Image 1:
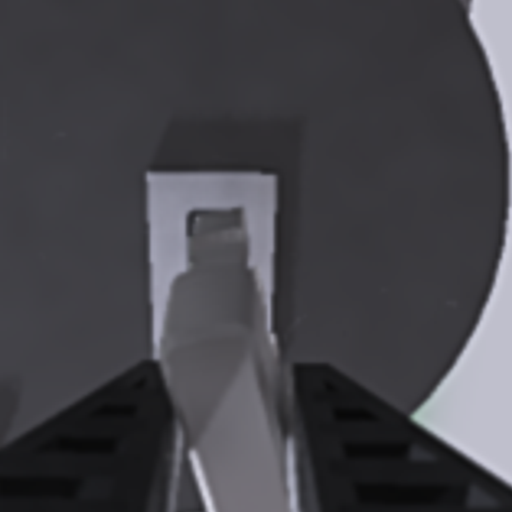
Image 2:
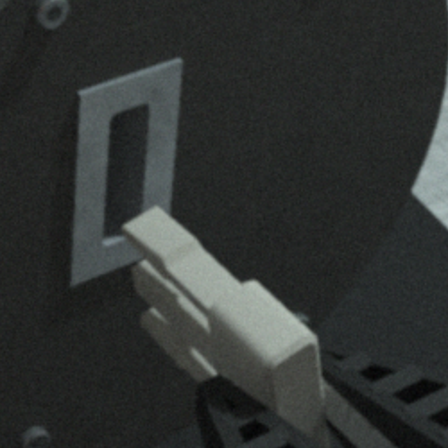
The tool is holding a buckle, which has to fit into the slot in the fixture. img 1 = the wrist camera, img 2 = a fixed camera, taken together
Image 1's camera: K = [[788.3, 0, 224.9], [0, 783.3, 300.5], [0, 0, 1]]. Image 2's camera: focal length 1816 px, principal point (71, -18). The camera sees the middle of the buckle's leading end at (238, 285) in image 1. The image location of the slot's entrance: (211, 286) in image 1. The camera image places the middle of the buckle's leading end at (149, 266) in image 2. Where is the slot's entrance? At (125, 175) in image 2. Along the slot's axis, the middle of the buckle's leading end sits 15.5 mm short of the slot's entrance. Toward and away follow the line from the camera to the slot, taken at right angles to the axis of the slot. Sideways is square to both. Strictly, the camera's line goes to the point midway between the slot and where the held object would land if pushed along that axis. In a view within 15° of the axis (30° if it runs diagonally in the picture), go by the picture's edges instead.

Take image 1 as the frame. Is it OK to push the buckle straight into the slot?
No. Turn the buckle 14° clockwise, as seen from its back end. Shift the buckle 5 mm to the left and 8 mm further from the camera. Then guide it straight in.
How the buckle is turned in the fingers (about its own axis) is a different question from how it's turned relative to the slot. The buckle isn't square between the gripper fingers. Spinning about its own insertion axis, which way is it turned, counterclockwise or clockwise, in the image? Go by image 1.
counterclockwise
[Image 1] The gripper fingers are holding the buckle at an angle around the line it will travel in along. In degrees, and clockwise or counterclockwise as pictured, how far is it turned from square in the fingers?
14 degrees, counterclockwise
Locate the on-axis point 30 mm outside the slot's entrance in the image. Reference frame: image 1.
(204, 377)
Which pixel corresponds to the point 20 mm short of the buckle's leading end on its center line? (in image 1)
(237, 350)
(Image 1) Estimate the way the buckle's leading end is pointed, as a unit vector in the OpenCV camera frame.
[0.02, -0.47, 0.88]
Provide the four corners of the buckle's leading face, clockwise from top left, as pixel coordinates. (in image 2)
(121, 226), (157, 205), (176, 304), (141, 326)
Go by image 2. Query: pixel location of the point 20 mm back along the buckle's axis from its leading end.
(216, 332)
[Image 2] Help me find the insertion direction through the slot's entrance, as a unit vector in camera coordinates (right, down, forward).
[-0.54, -0.45, 0.71]
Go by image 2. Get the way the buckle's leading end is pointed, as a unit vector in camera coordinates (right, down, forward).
[-0.54, -0.45, 0.71]
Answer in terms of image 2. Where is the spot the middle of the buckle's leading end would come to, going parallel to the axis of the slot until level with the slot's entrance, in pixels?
(101, 219)
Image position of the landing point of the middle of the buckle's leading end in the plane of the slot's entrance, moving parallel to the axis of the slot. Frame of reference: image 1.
(239, 245)
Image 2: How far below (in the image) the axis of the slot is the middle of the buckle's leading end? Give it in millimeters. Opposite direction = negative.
9
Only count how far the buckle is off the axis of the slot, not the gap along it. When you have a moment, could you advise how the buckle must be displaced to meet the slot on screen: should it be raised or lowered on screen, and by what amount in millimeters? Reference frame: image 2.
Raised, 9 mm
